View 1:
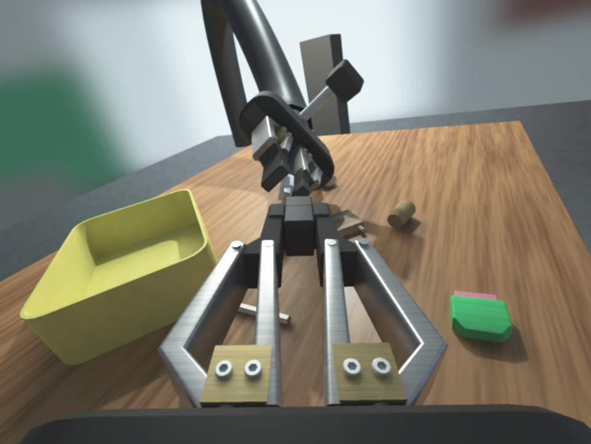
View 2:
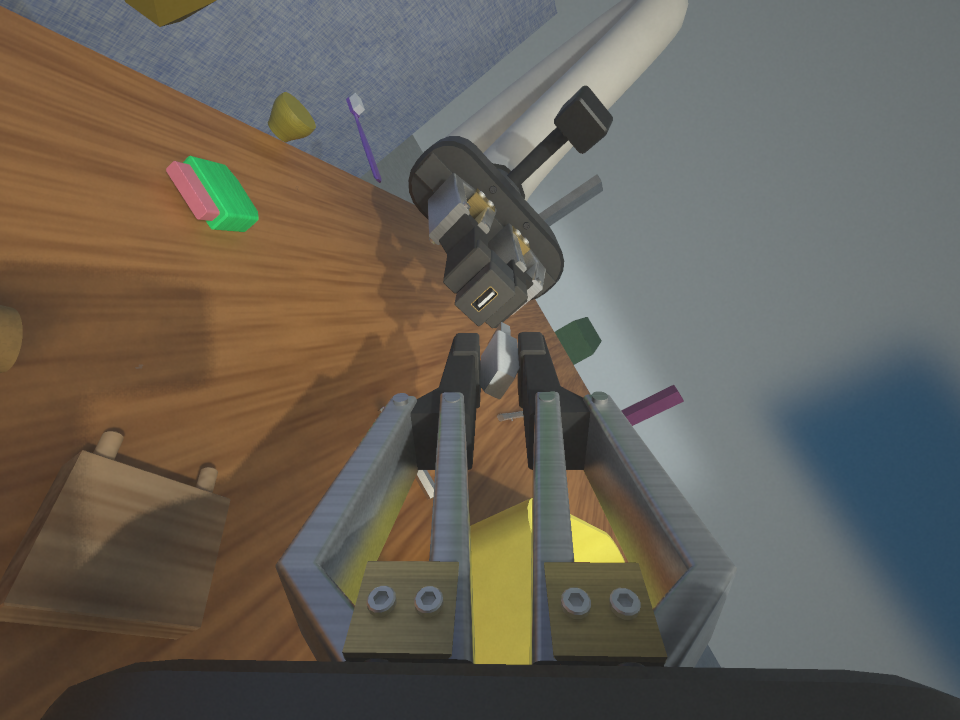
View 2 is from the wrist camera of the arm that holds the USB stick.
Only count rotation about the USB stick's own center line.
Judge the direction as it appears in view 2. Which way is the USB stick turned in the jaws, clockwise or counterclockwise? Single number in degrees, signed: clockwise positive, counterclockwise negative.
30
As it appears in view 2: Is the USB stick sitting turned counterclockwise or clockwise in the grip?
Clockwise
